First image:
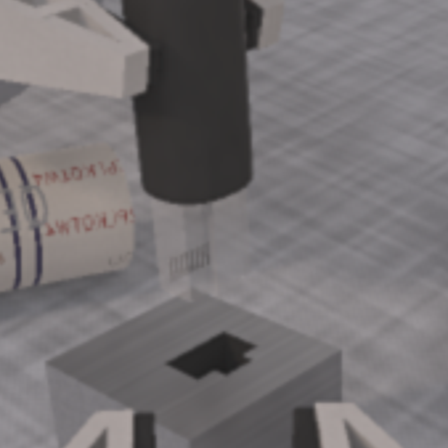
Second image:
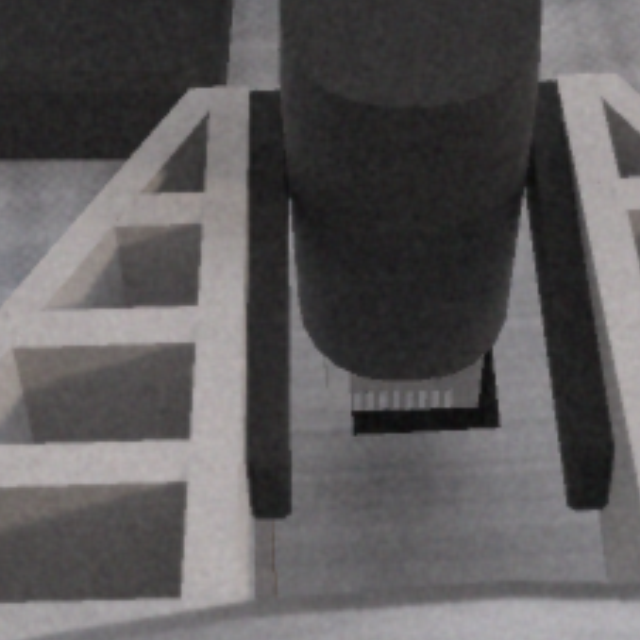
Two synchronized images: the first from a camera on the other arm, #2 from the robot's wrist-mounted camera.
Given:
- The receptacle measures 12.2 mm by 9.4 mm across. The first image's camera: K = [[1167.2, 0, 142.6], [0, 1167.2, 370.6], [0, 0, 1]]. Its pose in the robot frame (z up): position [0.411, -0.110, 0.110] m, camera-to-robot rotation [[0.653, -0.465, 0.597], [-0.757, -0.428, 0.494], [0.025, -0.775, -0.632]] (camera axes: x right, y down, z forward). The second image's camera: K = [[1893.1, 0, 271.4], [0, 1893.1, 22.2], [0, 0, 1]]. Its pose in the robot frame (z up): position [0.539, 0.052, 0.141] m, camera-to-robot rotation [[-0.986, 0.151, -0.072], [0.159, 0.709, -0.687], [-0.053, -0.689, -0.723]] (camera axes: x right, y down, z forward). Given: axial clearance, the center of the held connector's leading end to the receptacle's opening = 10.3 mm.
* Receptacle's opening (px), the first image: [211, 354]
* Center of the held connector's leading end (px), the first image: [206, 282]
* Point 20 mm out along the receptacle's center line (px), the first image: [200, 229]
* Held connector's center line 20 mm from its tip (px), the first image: [195, 149]
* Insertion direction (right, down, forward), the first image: [0.10, 0.85, 0.51]
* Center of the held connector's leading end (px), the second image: [400, 370]
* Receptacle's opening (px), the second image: [423, 390]
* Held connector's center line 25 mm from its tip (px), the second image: [403, 228]
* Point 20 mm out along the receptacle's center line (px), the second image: [428, 290]
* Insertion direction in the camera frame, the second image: [0.05, 0.54, 0.84]
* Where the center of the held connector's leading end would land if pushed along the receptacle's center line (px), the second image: [399, 417]
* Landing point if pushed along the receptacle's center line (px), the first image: [211, 344]

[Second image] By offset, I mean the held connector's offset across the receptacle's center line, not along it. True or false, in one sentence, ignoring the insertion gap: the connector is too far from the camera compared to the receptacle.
False, it is not too far from the camera.

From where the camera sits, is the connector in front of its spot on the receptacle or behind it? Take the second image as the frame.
in front

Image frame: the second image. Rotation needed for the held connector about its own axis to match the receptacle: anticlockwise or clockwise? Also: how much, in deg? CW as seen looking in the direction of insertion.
1° anticlockwise

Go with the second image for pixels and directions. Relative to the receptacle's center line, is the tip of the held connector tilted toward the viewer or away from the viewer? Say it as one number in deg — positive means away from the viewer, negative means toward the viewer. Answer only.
0
